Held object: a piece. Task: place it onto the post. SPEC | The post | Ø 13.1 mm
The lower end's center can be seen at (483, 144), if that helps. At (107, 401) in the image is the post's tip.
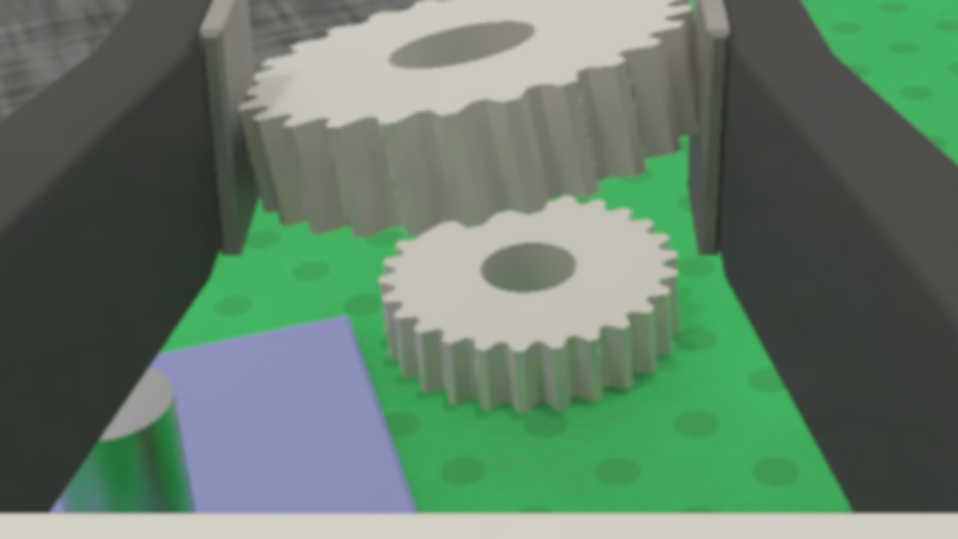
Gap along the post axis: 21 mm
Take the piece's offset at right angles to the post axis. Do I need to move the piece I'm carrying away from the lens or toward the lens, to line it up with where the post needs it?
I need to move it toward the lens.
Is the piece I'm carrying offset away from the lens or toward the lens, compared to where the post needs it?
It's offset away from the lens.
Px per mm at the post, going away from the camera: 5.7
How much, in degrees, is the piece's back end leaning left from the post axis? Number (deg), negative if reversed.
+6
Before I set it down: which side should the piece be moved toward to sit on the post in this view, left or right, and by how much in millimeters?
Left, 40 millimeters
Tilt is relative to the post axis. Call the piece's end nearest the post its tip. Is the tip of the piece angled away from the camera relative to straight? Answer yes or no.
no
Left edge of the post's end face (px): (41, 412)
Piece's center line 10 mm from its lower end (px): (463, 49)
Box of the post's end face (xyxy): [41, 364, 173, 441]
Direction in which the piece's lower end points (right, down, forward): [0.19, 0.94, 0.30]
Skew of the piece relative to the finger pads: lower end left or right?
Right
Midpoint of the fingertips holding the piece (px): (473, 81)
